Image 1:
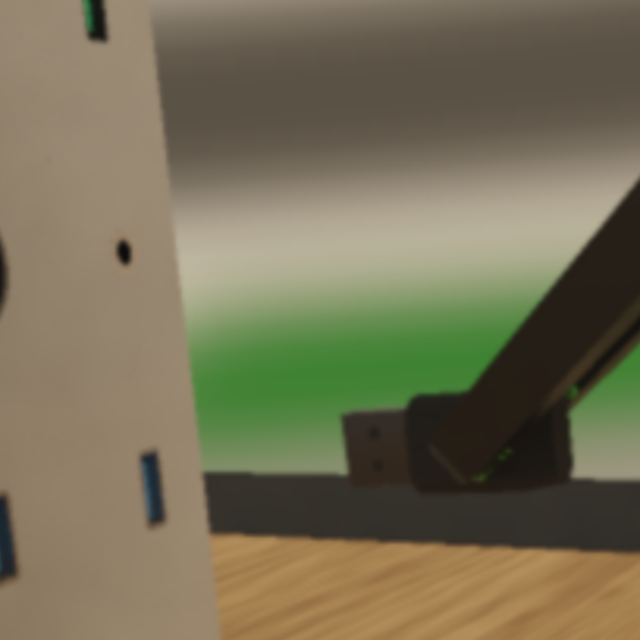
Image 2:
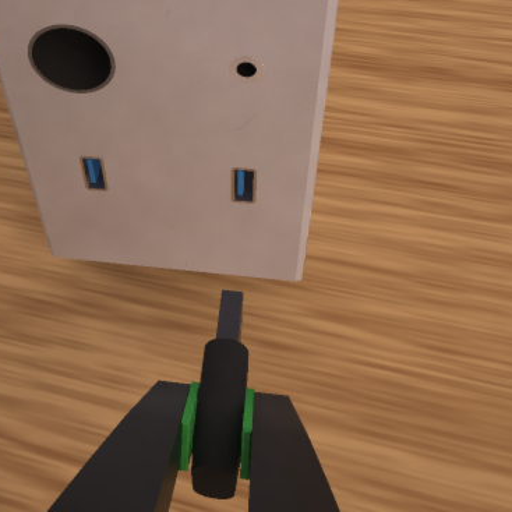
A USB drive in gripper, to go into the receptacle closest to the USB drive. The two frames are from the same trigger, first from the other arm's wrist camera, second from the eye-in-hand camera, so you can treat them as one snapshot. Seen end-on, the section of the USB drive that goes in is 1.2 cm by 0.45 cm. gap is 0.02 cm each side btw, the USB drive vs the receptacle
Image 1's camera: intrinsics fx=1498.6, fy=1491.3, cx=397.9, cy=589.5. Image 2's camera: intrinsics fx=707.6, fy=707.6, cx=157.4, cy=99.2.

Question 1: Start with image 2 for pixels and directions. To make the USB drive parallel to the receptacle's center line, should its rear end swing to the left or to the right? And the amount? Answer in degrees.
1° right

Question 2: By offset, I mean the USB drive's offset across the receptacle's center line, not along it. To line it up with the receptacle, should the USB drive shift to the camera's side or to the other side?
the other side

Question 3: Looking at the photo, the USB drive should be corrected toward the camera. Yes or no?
No
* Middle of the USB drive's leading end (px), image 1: [350, 448]
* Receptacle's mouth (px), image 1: [152, 489]
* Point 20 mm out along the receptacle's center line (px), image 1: [253, 489]
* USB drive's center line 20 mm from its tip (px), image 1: [464, 442]
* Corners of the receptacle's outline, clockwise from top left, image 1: [140, 455], [156, 451], [165, 521], [149, 527]
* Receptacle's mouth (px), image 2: [243, 185]
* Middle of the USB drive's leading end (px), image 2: [232, 306]
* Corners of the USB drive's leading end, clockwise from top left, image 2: [221, 288], [243, 291], [242, 322], [222, 320]
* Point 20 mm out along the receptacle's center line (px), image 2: [237, 250]
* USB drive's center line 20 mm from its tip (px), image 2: [222, 396]
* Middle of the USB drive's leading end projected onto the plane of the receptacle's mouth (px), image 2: [245, 169]
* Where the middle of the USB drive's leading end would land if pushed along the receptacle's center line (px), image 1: [149, 451]
